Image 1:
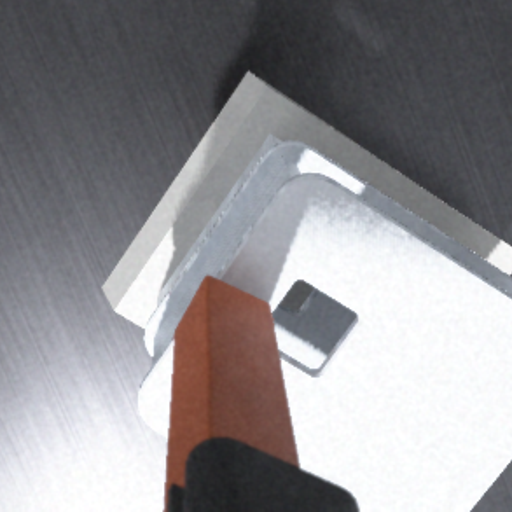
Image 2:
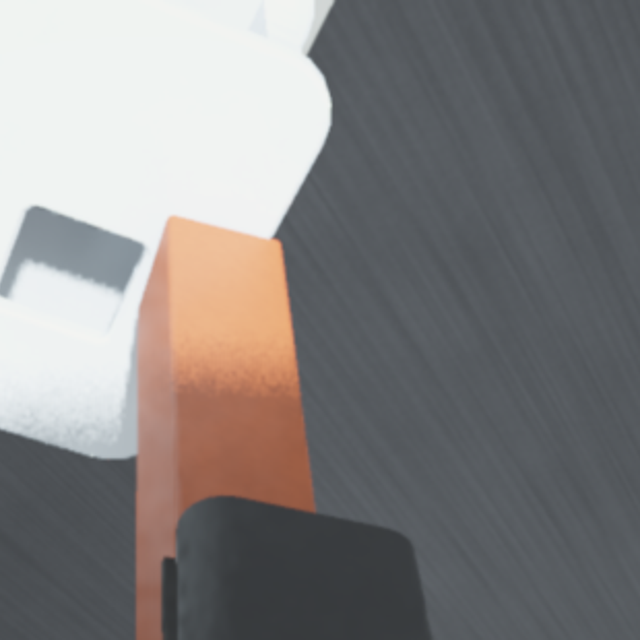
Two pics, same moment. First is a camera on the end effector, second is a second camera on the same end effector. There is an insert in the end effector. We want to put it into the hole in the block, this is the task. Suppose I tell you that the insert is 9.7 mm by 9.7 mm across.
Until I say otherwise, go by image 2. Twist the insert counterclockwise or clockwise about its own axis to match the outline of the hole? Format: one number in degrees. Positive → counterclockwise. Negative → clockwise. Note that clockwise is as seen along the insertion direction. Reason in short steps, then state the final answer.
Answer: Across its tip, its midline runs from (151, 262) to (262, 289)
Matched to the hole, that would run from (153, 256) to (260, 294)
So it's rolled about 6° counterclockwise
Answer: -6
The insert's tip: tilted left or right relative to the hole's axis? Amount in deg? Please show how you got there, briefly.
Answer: Tip at (207, 275)
20 mm back along its center line: (216, 429)
If it were straight, that would be at (212, 437)
The difference has a component of 3.3 px right
At about 13.73 px/mm, that's 3.3 / 13.73 = 0.2 mm
Its rear end leans asin(0.2 / 20) = 1° that way, so its tip points left
Answer: Left, 1 deg
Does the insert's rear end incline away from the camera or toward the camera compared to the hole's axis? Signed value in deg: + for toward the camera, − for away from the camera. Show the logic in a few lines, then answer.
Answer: Tip at (207, 275)
20 mm back along its center line: (216, 429)
If it were straight, that would be at (212, 437)
The difference has a component of 8.6 px toward the camera
At about 10.44 px/mm, that's 8.6 / 10.44 = 0.8 mm
Its rear end leans asin(0.8 / 20) = 2° that way, so its tip points away from the camera
Answer: 2
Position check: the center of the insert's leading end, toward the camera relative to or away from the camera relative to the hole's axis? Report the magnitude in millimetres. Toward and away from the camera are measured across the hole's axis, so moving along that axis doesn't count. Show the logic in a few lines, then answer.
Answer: Image 2: tip at (207, 275), hole at (68, 277)
Image 1: tip at (222, 318), hole at (308, 328)
Let g be the gap along the axis, d the offset away from image 2's camera, and s the offset to the right in image 2
s ≈ 11.6 mm
In image 2 it looks -1.3 mm out along the axis: 0.58 g + 0.81 d - 0.07 s = -1.3
In image 1 it looks -4.5 mm out along the axis: 0.49 g - 0.74 d - 0.46 s = -4.5
Solving: g = 0.4 mm, d = -0.9 mm
Answer: Toward, 0.9 mm
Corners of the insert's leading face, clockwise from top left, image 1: (206, 272), (272, 303), (237, 362), (172, 332)
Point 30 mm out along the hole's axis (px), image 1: (361, 486)
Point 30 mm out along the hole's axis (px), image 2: (46, 536)
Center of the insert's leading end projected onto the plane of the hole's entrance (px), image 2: (207, 273)
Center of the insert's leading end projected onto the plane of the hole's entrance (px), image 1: (222, 316)
